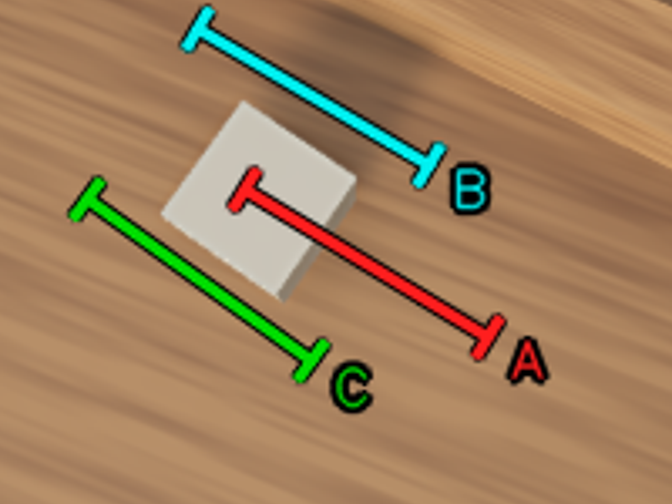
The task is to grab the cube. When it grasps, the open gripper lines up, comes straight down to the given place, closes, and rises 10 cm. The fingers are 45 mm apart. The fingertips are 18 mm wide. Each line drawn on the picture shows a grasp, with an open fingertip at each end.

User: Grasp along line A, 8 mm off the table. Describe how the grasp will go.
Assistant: A finger hits the cube on the way in.
